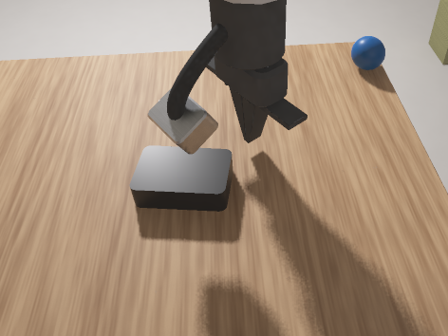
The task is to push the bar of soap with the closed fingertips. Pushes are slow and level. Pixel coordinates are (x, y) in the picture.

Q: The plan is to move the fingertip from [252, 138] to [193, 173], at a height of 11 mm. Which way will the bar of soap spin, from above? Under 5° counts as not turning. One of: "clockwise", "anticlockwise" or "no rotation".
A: clockwise
